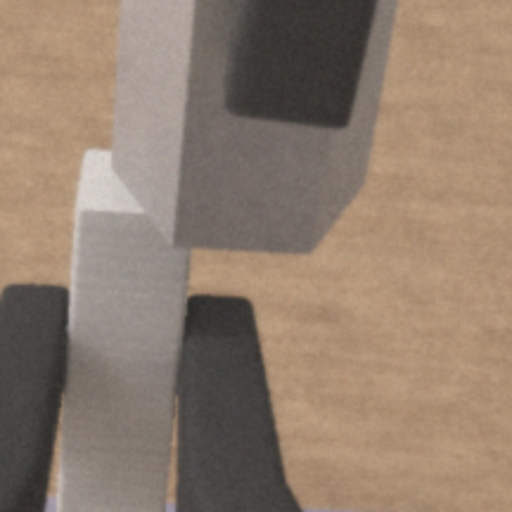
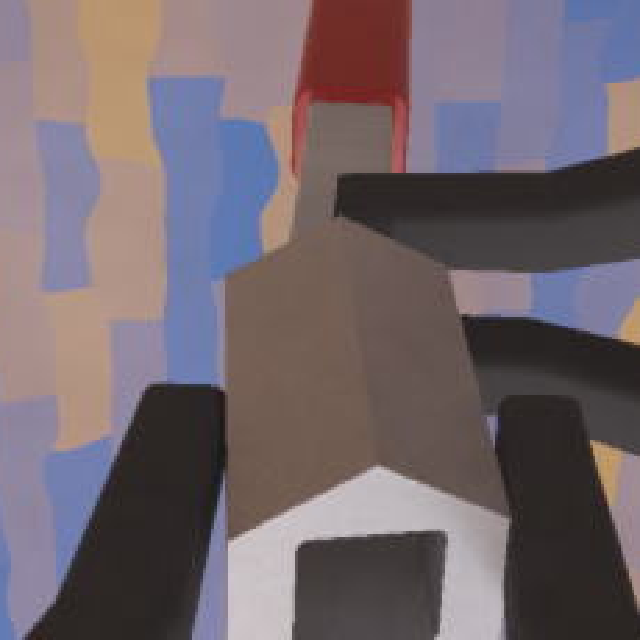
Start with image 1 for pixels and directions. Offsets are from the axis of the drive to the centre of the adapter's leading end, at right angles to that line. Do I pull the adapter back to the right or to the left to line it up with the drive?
left
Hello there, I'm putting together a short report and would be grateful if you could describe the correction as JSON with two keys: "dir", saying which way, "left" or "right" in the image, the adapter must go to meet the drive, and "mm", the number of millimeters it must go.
{"dir": "left", "mm": 10.9}
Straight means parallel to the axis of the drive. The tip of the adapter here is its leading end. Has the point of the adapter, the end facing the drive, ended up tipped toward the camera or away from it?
Away from it
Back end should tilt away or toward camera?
away
